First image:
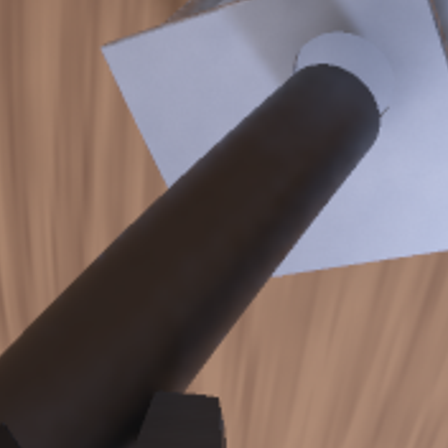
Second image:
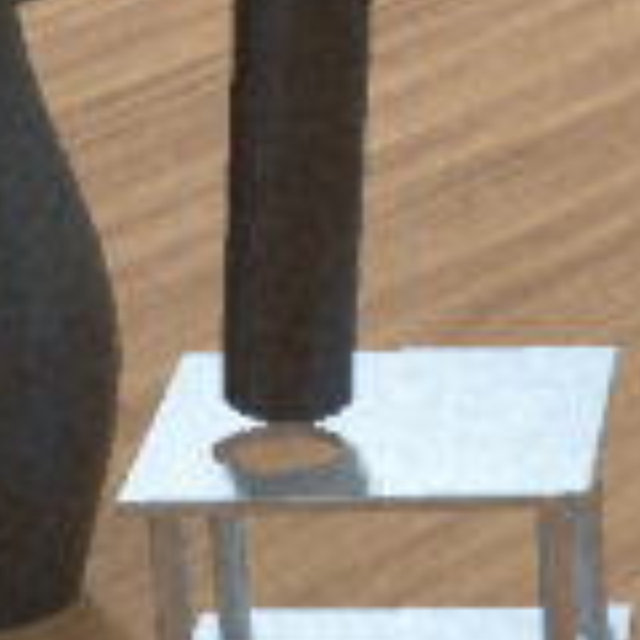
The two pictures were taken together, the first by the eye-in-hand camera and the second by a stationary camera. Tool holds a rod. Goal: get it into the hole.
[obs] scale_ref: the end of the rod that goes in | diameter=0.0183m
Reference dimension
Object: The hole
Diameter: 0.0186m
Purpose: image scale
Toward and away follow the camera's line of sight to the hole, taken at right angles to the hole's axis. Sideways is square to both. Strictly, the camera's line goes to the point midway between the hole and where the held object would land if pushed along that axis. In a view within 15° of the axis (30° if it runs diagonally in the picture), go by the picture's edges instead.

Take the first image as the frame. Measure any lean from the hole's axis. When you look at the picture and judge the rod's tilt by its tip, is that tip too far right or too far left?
The tip is too far right.
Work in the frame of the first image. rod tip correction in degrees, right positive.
-7
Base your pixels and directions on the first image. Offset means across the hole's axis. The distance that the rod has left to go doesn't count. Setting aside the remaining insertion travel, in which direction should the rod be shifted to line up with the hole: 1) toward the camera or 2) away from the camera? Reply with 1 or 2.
1
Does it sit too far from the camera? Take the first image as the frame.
Yes.
